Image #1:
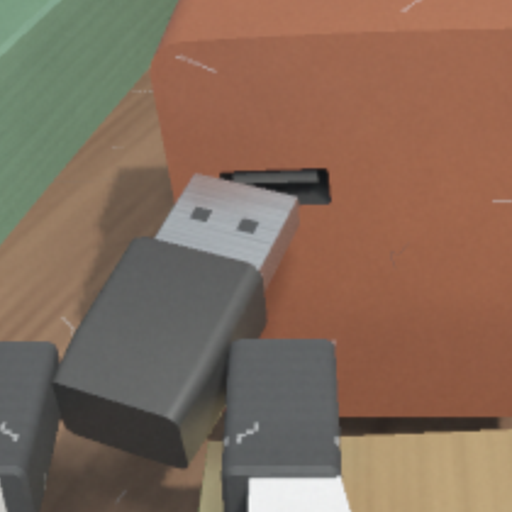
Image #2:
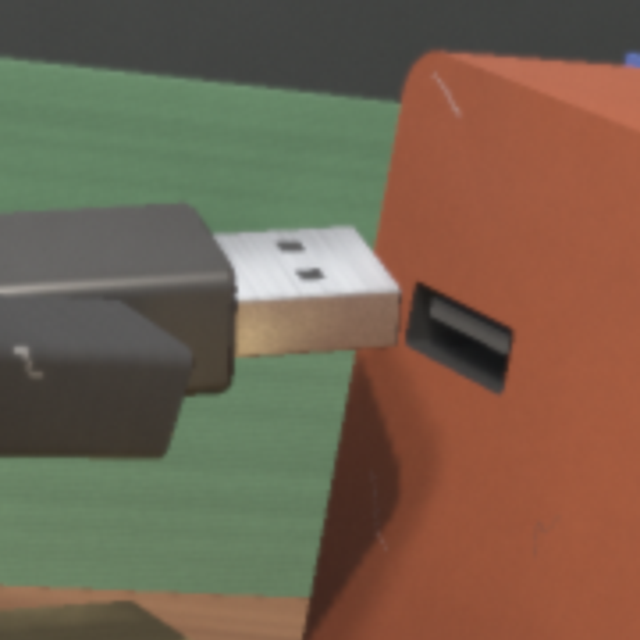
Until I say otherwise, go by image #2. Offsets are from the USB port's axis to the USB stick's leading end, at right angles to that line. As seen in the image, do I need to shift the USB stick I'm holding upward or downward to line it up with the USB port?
downward
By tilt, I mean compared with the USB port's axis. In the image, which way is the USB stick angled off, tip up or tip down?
Tip up
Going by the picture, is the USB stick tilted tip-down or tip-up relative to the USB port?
tip-up
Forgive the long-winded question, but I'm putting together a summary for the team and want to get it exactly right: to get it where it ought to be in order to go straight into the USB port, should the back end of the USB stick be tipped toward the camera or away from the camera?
Toward
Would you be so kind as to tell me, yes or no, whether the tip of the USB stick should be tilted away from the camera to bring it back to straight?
Yes
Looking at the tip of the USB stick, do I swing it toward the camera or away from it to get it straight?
Away
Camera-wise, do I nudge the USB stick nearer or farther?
nearer
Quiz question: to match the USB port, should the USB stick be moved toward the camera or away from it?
Toward it
